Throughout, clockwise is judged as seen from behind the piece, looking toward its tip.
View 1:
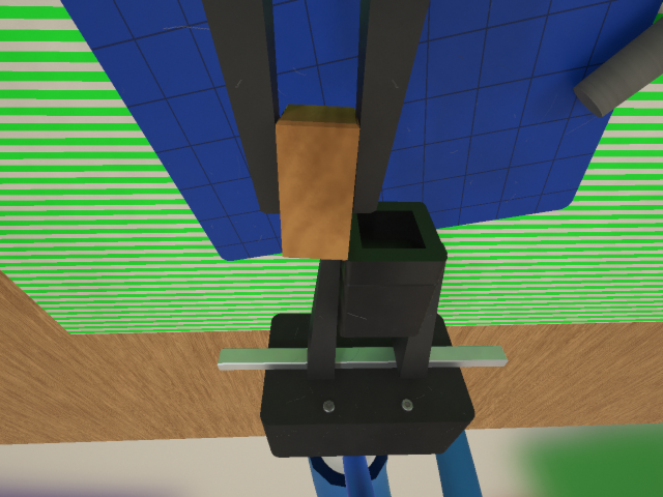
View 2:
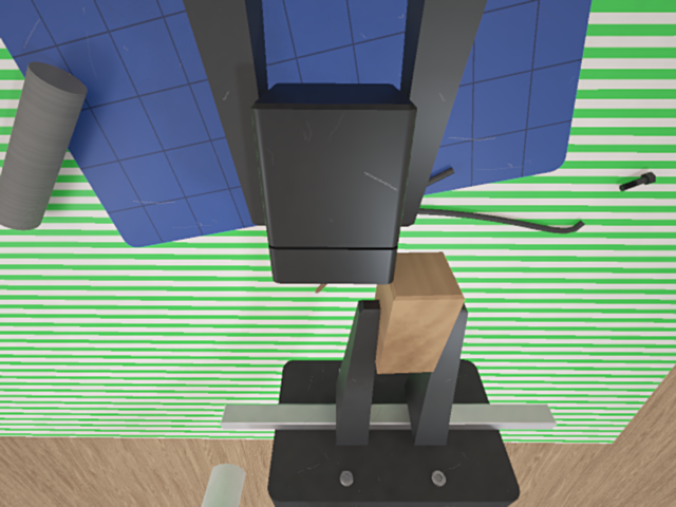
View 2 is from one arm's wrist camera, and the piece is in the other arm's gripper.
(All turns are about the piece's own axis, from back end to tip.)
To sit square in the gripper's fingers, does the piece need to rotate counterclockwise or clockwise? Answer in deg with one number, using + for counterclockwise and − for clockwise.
3.3
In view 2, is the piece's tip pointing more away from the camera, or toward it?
toward
